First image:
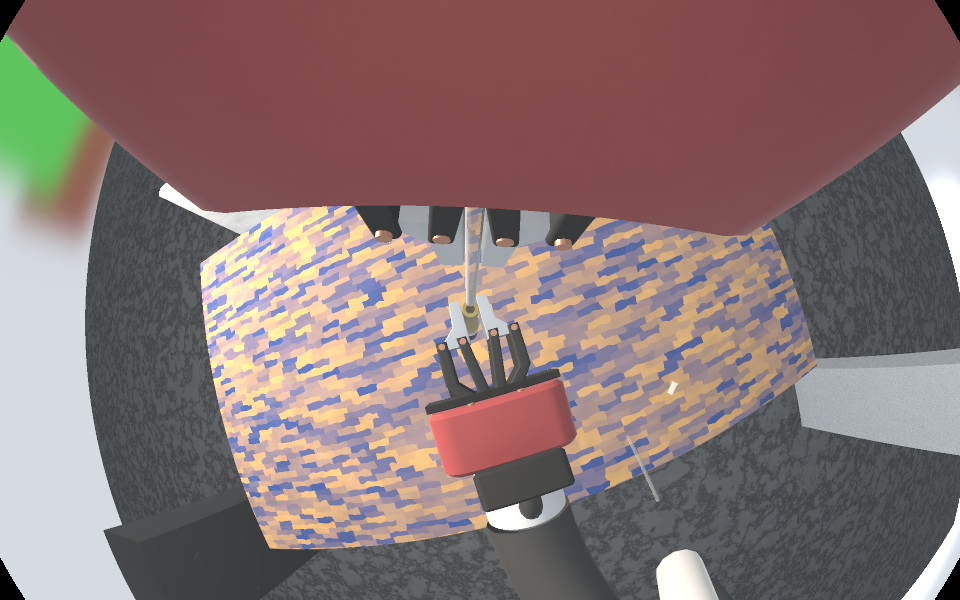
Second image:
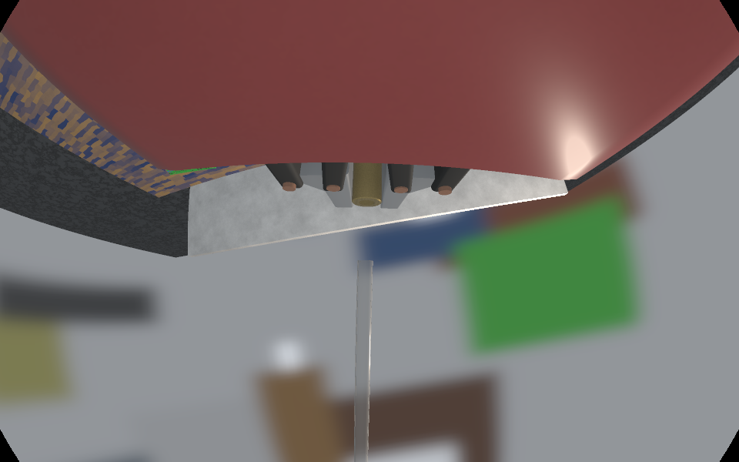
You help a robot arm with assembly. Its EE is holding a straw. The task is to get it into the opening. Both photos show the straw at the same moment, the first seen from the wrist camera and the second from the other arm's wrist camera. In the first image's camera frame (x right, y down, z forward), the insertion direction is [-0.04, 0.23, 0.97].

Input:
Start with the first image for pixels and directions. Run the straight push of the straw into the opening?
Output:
Yes. It's lined up and straight, so slide it straight in.
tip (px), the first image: [470, 301]
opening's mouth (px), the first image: [470, 309]
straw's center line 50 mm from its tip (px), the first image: [471, 279]
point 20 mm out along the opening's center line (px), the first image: [470, 302]
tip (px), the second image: [365, 260]
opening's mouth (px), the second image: [366, 202]
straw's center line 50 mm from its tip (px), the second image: [362, 386]
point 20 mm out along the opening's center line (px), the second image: [365, 252]
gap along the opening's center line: 0.0233 m
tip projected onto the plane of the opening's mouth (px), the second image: [366, 202]
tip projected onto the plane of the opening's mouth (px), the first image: [470, 309]
